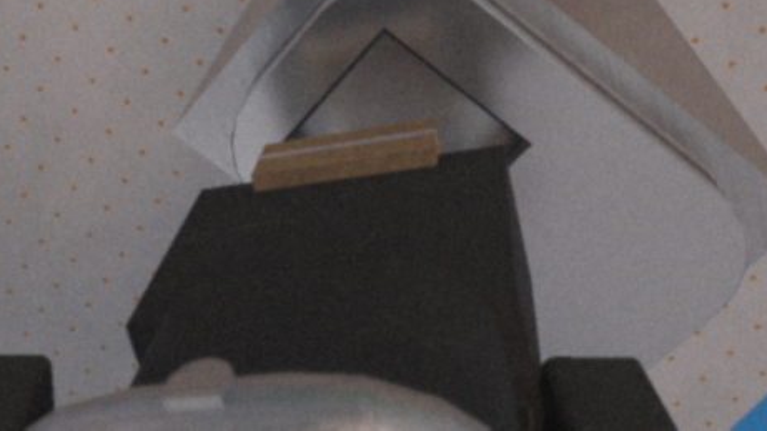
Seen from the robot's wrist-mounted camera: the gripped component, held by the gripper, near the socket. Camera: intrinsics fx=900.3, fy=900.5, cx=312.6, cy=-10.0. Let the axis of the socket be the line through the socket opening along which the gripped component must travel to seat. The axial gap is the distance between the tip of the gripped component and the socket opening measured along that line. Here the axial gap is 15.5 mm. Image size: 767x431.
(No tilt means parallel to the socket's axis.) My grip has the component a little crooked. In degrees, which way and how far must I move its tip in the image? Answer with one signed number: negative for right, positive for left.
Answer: 2°
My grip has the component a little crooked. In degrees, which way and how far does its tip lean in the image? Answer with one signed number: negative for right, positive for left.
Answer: -2°
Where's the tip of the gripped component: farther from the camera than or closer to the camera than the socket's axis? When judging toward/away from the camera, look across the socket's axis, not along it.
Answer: Farther
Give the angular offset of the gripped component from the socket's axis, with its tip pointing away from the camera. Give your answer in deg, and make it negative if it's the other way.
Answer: +1
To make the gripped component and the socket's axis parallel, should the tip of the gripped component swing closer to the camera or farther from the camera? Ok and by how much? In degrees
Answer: 1° closer
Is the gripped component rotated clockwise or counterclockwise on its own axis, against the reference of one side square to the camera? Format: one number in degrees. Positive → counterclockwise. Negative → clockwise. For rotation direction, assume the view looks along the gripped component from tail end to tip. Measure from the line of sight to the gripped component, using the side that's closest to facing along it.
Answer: +23
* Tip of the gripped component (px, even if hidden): (369, 204)
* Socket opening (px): (397, 151)
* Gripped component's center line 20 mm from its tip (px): (352, 287)
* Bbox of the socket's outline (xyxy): [275, 35, 523, 257]
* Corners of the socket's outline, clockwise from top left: (384, 35), (523, 144), (408, 257), (275, 157)
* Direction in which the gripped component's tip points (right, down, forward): [0.16, -0.29, 0.94]
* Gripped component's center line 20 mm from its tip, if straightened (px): (358, 291)
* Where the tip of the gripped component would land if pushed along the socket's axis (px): (375, 152)
